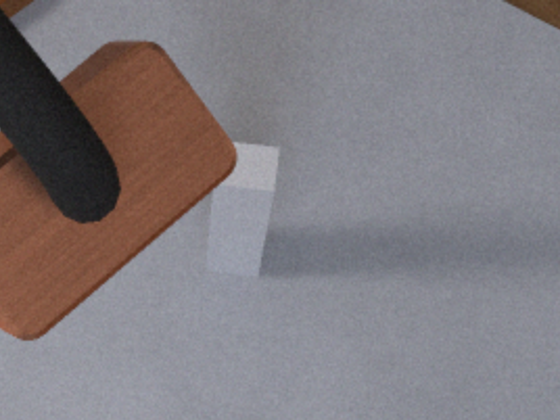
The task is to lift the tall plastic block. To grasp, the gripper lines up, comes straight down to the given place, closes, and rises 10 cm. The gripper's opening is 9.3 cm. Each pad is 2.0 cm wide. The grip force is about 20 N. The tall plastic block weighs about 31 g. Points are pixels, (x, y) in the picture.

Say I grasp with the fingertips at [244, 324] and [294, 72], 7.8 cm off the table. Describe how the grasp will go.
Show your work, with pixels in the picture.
Way in: clear.
The fingers overlap it by 3.2 cm from their tips.
Width at the pads: 1.5 cm
Once gripped, the pads press on it head-on.
Weight: about 31 g
Center of mass: [239, 213], 0.7 cm horizontally from the middle of where it's gripped
The pads can hold that.
Answer: It's held firmly, and lifts cleanly.
